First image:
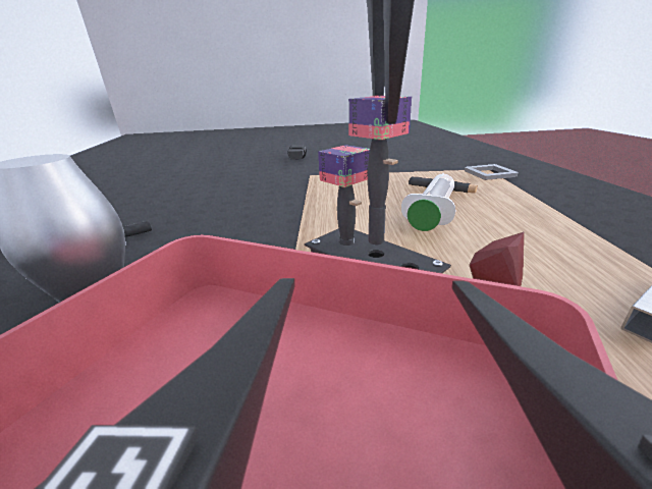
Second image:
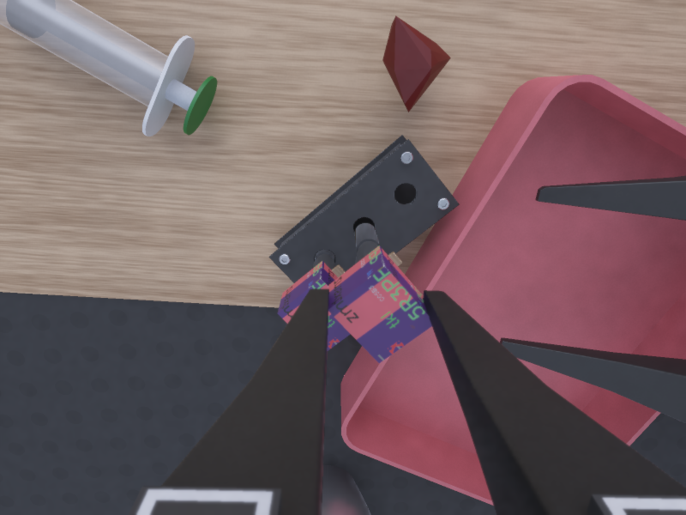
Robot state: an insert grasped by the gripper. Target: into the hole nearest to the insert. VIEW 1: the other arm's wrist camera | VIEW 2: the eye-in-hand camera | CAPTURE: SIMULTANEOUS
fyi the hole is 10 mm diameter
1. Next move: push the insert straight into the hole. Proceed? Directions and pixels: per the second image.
Yes. It's lined up and straight, so slide it straight in.

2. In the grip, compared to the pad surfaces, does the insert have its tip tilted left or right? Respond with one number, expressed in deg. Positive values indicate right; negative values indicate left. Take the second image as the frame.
0
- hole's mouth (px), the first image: (375, 253)
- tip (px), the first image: (376, 241)
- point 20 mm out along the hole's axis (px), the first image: (376, 223)
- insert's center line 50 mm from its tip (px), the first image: (378, 155)
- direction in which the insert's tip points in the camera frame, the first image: [0.03, 0.88, 0.48]
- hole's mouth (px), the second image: (364, 227)
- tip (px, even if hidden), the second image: (365, 233)
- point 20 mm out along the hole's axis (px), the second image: (366, 241)
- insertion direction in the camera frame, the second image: [0.01, -0.36, 0.93]
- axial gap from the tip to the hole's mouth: 8 mm
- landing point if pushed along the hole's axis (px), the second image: (364, 227)
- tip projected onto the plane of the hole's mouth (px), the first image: (376, 253)
